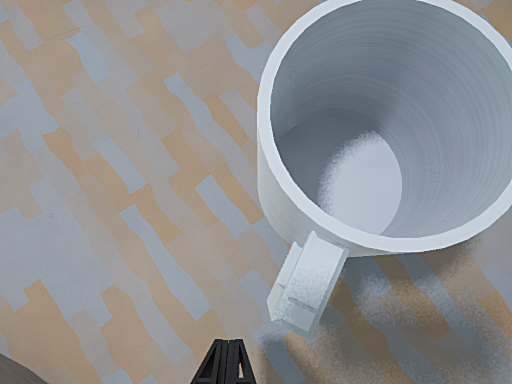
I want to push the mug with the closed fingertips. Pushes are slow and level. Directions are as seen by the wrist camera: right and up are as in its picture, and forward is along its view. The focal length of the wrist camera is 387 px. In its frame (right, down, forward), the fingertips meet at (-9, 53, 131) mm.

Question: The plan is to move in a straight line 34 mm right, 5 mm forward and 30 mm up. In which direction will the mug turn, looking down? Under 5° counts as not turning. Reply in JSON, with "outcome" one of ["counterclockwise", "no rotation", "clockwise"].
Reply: {"outcome": "counterclockwise"}
